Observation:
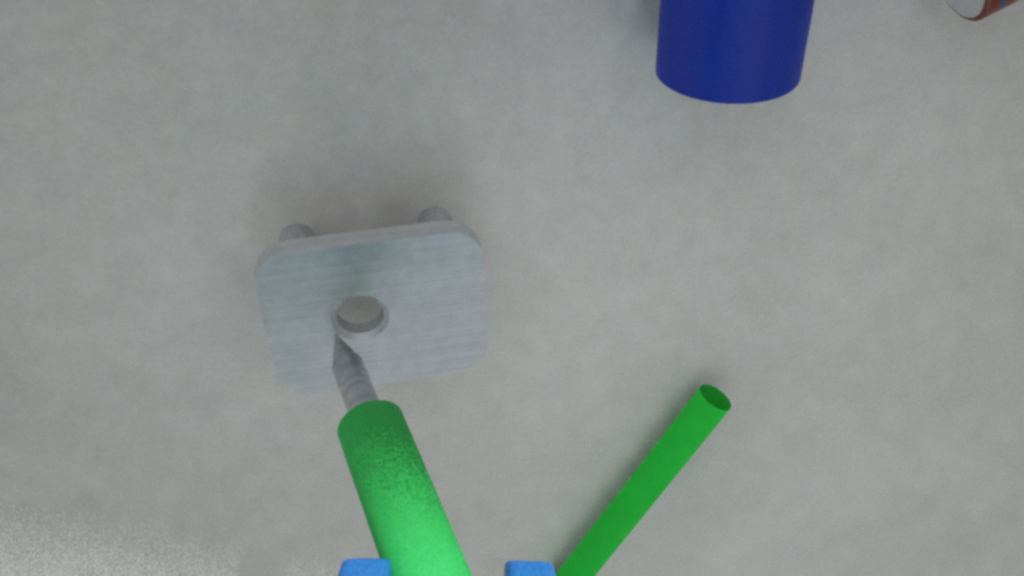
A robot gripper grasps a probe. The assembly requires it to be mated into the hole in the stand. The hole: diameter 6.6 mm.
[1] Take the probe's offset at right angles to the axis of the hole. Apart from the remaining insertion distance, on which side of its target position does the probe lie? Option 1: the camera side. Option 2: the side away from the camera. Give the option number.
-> 2
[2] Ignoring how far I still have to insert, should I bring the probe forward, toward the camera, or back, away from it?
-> I should bring it forward.
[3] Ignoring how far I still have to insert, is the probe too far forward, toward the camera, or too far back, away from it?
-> It's too far back.
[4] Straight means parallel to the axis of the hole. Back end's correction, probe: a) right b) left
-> b
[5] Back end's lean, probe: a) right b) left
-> a
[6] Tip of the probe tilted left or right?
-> Left
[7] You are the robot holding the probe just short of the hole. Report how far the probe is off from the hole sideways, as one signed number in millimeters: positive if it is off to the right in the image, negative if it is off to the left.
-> -3.4 mm
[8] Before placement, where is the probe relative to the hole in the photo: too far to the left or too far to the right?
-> It's too far to the left.
